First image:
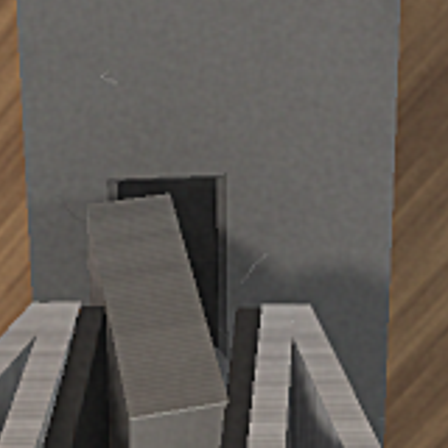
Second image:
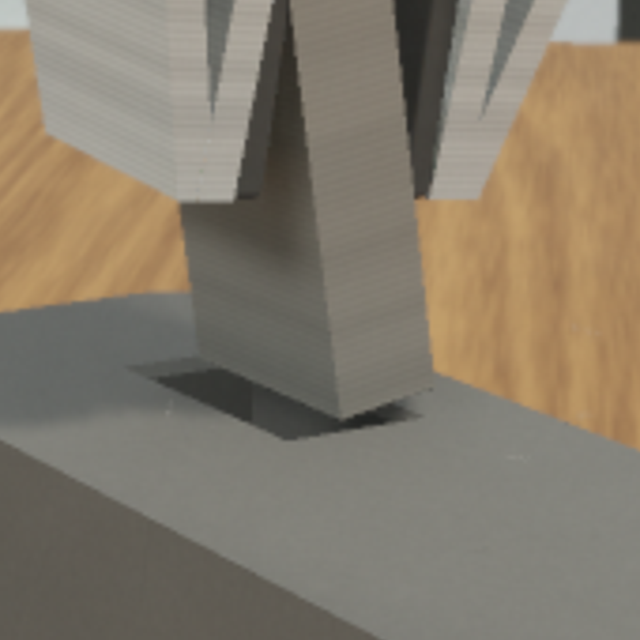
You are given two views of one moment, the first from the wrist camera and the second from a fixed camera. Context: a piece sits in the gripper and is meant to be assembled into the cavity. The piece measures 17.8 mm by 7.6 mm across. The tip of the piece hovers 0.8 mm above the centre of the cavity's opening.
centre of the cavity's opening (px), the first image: [168, 272]
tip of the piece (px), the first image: [130, 279]
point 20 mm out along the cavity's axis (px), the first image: [168, 423]
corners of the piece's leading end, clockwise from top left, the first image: [86, 203], [169, 192], [172, 350], [92, 363]
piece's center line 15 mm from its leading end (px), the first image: [154, 386]
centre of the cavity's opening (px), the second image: [270, 391]
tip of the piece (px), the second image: [314, 373]
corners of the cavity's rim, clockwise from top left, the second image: [139, 368], [251, 351], [408, 416], [291, 436]
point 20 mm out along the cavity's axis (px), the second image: [273, 98]
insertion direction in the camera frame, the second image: [-0.01, 0.97, 0.25]
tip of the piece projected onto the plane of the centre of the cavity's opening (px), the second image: [314, 384]
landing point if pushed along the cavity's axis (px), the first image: [130, 274]
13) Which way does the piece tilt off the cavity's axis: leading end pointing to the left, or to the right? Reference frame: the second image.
right
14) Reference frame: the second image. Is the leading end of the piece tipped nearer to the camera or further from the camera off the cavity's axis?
further
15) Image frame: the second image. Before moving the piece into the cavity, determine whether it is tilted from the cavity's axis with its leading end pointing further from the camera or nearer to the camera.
further
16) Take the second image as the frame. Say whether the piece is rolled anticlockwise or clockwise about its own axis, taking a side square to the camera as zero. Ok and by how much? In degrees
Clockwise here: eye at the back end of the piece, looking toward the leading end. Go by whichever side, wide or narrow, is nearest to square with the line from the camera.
anticlockwise, 31.0°
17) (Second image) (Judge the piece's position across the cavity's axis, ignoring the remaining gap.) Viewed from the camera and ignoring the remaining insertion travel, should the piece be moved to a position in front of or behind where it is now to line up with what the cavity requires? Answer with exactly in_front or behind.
in_front
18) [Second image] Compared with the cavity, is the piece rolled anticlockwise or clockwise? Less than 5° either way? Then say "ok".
ok
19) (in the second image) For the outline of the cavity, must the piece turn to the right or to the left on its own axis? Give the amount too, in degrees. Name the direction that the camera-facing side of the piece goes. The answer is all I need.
0.0°
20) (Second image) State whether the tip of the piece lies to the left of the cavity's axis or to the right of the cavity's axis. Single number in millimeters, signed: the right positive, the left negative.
3
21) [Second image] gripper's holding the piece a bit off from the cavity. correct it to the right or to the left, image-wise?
to the left
